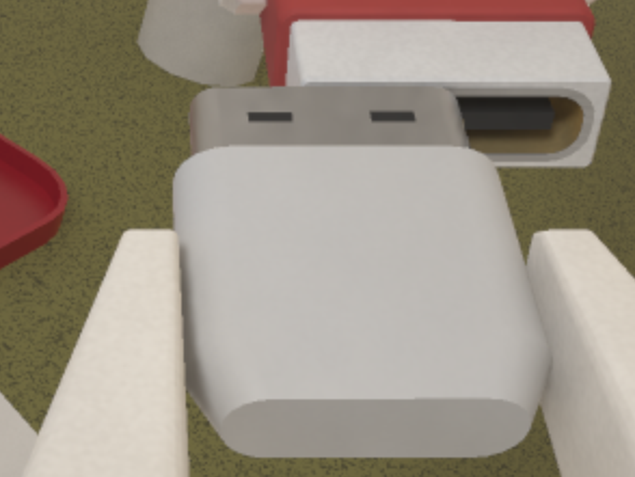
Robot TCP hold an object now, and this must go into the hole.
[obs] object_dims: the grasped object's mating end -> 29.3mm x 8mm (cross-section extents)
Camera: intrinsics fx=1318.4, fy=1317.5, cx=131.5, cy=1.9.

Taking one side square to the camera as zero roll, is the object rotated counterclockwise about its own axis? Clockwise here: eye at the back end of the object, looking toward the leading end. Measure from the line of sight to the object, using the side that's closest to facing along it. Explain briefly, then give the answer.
Across its leading end, its midline runs from (189, 112) to (455, 111)
Square to the camera, that would run from (191, 131) to (457, 91)
So it's rolled about 12° clockwise
Answer: No
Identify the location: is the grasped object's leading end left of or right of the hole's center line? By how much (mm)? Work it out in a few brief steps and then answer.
Leading end at (322, 111), hole at (450, 125)
Gap along the axis ≈ 1.2 mm
Pushed straight in, it lands at (321, 105)
Its miss has a component of 119.6 px left
Scale that way ≈ 9.11 px/mm
Offset = 119.6 / 9.11 = 13.1 mm
Answer: Left, 13.1 mm
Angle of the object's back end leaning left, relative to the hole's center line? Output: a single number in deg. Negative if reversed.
2
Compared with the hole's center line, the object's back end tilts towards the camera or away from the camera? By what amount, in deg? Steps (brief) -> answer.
If it were straight, the object would be seen about 39° from end-on
It's seen about 45° from end-on
Its back end leans 45 - 39 = 6° away from the camera, so its leading end points towards the camera
Answer: Away, 6°
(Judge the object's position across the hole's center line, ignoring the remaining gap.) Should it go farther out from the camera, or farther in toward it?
Farther out from the camera, 7.0 mm.
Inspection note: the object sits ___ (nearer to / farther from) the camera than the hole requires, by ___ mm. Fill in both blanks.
Nearer to, 7.0 mm
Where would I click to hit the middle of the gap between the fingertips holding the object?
(350, 272)
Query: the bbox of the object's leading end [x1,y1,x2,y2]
[189, 85, 455, 137]
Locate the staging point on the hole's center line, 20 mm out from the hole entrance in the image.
(490, 251)
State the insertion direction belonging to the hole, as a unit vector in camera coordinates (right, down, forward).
[0.00, -0.55, 0.83]
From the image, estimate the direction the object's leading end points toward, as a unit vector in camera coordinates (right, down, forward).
[0.00, -0.63, 0.77]
